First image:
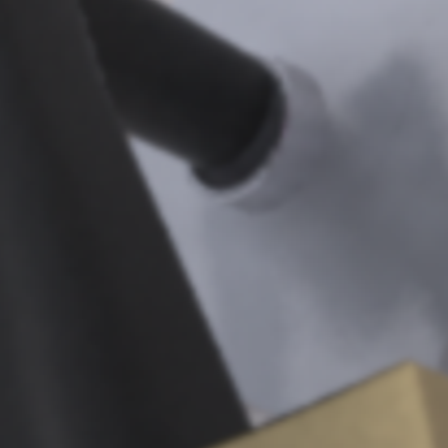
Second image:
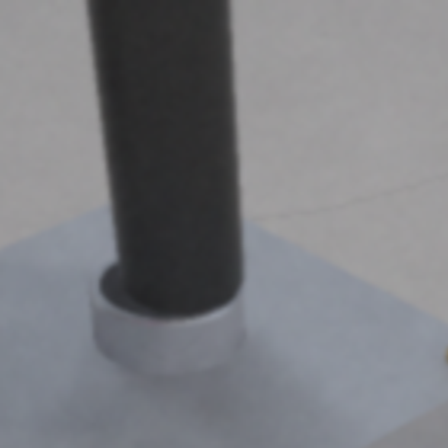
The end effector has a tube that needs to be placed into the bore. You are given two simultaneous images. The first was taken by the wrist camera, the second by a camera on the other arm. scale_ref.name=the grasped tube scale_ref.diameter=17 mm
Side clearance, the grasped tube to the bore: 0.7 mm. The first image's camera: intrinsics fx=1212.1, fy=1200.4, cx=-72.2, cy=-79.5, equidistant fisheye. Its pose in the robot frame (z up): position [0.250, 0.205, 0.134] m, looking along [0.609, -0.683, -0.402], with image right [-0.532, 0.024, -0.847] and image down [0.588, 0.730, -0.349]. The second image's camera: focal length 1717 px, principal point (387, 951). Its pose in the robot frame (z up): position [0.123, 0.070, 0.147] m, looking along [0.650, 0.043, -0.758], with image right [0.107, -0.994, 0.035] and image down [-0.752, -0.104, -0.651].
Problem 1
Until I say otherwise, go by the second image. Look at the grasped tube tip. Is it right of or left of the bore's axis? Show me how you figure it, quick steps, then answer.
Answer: Tip at (182, 273), bore at (166, 283)
Gap along the axis ≈ 1.5 mm
Pushed straight in, it lands at (182, 284)
Its miss has a component of 16.3 px right
Scale that way ≈ 7.41 px/mm
Offset = 16.3 / 7.41 = 2.2 mm
Answer: right
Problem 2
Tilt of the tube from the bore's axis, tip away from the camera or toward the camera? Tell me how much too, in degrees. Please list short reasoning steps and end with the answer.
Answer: If it were straight, the tube would be seen about 62° from end-on
It's seen about 55° from end-on
Its rear end leans 62 - 55 = 7° toward the camera, so its tip points away from the camera
Answer: 7 deg away
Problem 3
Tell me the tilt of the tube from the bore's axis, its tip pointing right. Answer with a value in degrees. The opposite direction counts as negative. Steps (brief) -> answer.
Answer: Tip at (182, 273)
30 mm back along its center line: (163, 56)
If it were straight, that would be at (168, 39)
The difference has a component of 6.2 px left
At about 8.31 px/mm, that's 6.2 / 8.31 = 0.7 mm
Its rear end leans asin(0.7 / 30) = 1° that way, so its tip points right
Answer: +1
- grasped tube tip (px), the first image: (220, 109)
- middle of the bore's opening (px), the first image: (231, 124)
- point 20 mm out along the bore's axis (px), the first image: (116, 83)
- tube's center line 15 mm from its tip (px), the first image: (145, 69)
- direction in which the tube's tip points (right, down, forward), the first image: [0.77, 0.43, 0.48]
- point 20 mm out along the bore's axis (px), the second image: (156, 134)
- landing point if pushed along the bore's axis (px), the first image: (227, 111)
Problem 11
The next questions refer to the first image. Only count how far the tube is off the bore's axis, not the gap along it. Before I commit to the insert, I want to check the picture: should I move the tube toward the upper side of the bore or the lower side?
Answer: Move it toward the lower side in the picture.
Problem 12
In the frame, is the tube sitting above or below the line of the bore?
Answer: Above
